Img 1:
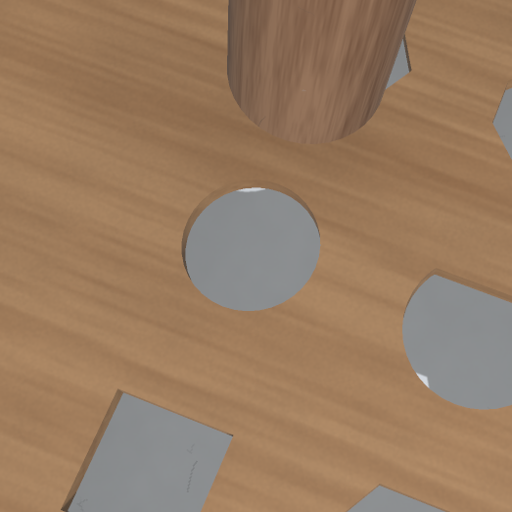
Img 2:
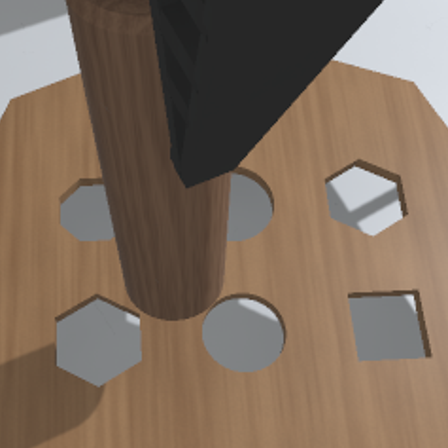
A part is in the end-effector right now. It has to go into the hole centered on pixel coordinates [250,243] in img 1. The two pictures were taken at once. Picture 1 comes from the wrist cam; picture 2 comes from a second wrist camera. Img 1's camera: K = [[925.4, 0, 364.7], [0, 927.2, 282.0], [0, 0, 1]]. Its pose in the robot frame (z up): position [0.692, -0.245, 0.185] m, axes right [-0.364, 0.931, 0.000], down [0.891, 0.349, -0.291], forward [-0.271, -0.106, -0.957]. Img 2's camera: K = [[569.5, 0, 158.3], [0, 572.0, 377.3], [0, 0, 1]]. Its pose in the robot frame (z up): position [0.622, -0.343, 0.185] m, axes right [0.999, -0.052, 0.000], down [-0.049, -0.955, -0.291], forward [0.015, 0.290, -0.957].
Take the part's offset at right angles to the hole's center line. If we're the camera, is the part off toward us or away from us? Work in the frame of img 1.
away from us

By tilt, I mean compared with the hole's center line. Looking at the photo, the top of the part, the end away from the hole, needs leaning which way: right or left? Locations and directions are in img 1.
left

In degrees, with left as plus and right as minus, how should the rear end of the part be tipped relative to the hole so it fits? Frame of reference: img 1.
+8°
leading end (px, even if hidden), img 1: [306, 76]
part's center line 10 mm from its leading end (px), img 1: [312, 41]
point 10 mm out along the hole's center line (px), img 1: [243, 224]
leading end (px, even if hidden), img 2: [174, 280]
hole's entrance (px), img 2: [243, 331]
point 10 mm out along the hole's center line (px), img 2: [249, 318]
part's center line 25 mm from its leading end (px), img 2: [169, 211]
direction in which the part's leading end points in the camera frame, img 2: [0.06, 0.42, 0.91]
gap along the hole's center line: 27 mm
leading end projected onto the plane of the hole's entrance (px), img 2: [171, 323]
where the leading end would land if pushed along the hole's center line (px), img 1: [315, 151]
